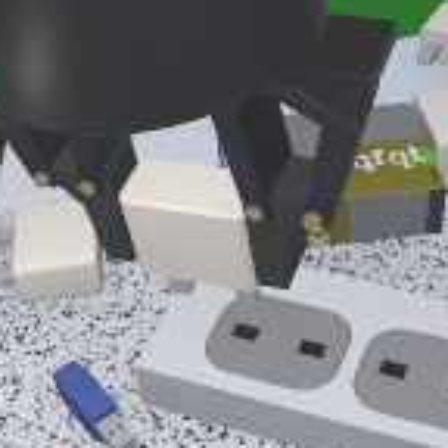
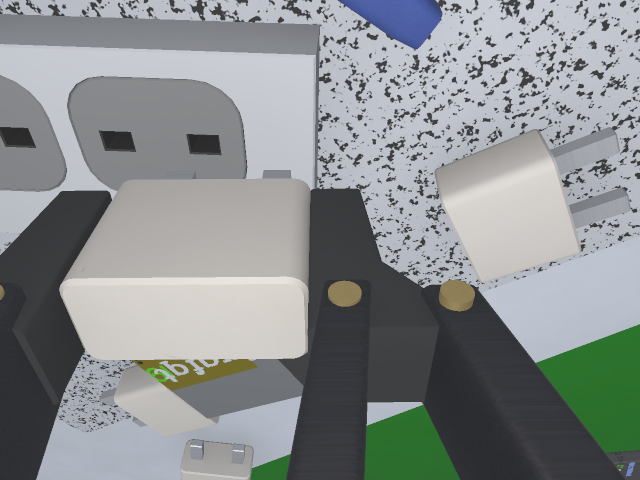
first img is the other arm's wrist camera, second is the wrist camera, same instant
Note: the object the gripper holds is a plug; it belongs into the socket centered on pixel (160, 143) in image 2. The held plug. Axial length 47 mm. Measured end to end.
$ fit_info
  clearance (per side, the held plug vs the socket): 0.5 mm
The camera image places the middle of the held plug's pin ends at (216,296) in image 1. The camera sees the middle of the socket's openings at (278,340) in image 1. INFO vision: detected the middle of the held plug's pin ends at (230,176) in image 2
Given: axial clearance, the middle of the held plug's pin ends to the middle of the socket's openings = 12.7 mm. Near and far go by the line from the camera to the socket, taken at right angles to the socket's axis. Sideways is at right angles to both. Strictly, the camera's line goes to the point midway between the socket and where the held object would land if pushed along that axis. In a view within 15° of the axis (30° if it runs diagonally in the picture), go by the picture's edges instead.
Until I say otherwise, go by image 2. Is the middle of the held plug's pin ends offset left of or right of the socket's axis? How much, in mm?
18 mm right
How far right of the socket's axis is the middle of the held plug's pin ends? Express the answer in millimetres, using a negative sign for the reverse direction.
18
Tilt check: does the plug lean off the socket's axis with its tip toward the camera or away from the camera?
Away
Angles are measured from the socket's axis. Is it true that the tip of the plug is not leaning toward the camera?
Yes
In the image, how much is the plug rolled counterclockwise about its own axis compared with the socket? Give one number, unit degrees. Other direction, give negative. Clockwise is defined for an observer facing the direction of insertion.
1
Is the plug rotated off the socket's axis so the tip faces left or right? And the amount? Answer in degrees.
0°
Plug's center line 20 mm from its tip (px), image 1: (205,251)
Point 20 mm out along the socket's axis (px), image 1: (276,295)
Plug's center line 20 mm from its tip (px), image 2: (217,226)
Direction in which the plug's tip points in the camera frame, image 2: [0.00, -0.60, 0.80]
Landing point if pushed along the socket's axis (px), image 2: (239,147)
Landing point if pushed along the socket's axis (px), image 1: (219,324)
